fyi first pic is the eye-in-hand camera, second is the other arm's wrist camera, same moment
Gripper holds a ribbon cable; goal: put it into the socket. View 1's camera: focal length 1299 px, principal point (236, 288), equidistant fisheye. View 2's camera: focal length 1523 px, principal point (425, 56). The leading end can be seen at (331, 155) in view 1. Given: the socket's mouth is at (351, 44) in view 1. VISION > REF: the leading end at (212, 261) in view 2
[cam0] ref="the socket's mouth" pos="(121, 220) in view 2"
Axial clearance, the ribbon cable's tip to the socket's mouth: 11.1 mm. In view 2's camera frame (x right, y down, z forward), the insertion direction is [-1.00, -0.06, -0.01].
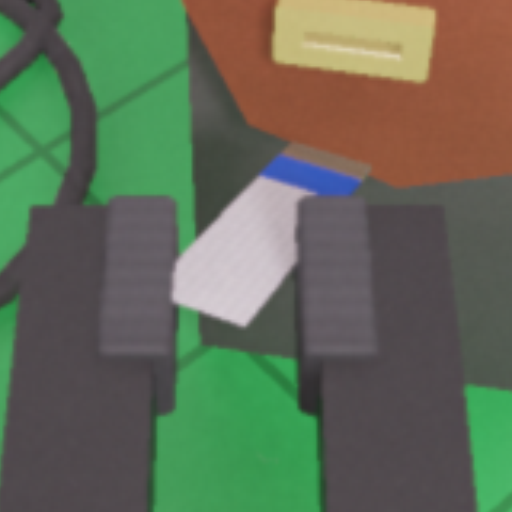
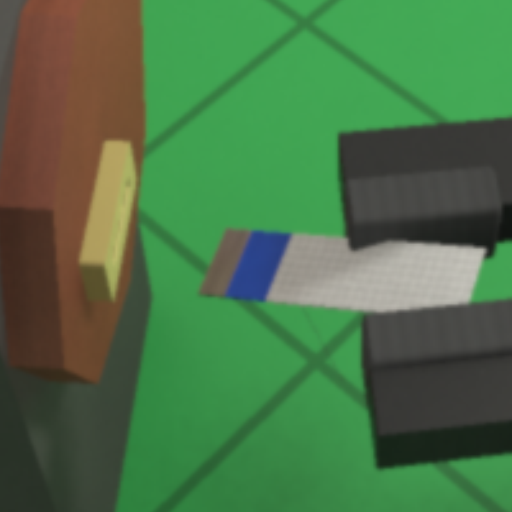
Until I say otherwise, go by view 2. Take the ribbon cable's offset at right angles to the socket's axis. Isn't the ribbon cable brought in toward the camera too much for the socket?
No
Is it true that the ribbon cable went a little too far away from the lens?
Yes
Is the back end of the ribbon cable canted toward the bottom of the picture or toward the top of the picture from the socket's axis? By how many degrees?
1.3° down
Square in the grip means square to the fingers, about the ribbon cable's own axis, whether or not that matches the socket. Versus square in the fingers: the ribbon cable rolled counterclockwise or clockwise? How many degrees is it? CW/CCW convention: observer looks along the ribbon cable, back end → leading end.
6.9° clockwise
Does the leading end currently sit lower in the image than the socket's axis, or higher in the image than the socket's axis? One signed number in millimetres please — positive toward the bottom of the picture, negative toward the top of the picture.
+4.5
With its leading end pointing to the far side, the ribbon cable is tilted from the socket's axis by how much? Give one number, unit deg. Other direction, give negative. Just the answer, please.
+25.7
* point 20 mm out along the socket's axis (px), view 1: (329, 169)
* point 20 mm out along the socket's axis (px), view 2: (279, 229)
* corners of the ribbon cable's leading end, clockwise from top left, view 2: (226, 228), (227, 230), (199, 295), (197, 293)
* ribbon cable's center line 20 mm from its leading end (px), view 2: (349, 273)
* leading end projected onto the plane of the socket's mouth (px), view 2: (127, 256)
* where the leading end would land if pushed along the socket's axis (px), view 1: (343, 89)
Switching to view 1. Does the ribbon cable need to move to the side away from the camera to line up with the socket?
No
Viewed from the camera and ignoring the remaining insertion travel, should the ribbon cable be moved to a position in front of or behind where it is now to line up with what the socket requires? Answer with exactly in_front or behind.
in_front
